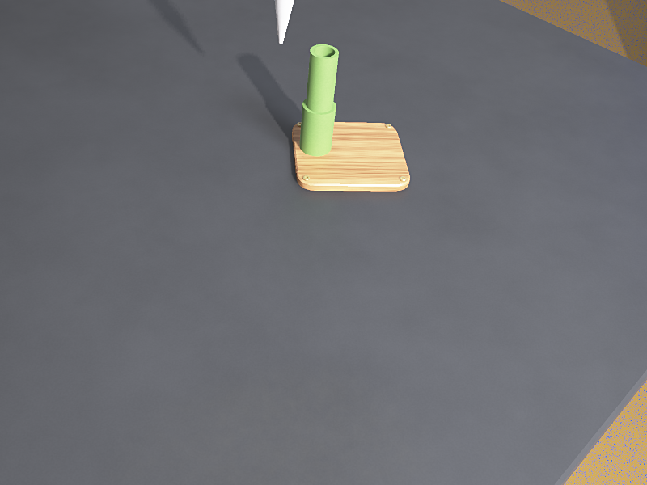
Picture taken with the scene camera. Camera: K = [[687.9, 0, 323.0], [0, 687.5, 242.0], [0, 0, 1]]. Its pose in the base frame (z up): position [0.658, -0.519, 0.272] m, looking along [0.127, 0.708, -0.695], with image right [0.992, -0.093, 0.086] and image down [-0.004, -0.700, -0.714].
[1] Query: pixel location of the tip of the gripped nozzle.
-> x=280, y=42
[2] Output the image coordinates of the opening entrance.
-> x=324, y=51
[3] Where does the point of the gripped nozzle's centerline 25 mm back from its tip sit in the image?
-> x=283, y=6
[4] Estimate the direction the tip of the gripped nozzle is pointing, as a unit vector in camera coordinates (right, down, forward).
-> [-0.11, 0.50, 0.86]
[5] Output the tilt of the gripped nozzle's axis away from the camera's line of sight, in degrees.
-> 46°
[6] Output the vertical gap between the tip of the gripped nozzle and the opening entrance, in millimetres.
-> 10 mm
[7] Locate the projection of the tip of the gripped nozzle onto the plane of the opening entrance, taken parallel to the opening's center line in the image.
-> x=279, y=59
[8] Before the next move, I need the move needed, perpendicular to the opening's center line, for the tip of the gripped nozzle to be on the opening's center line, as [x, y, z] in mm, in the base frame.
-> [26.3, 10.3, 0.0]
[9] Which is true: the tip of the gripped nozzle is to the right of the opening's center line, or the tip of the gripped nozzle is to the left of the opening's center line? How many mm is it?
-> Left, 25 mm
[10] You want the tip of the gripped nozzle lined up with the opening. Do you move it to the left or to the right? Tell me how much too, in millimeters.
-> Right, 25 mm
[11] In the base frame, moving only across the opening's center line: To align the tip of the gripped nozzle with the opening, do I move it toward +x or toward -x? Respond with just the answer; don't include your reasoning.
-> +x
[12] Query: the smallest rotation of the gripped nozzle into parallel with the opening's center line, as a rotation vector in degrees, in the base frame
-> [-16, 0, 0]
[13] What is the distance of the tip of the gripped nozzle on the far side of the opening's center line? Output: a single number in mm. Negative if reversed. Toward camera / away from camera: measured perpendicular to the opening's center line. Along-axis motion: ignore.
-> -13
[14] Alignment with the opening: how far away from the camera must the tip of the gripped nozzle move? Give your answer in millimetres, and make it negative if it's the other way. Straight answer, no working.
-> +13
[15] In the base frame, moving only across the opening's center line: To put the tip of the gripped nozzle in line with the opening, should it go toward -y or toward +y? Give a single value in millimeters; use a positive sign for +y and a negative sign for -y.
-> +10
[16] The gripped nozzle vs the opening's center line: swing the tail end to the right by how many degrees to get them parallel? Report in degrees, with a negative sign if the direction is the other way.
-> -2
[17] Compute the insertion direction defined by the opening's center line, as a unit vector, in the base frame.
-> [0.00, 0.00, -1.00]
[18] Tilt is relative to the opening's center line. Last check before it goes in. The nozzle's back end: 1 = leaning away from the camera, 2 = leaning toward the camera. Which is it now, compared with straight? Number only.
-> 2
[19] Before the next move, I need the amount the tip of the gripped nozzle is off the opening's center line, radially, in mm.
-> 28 mm
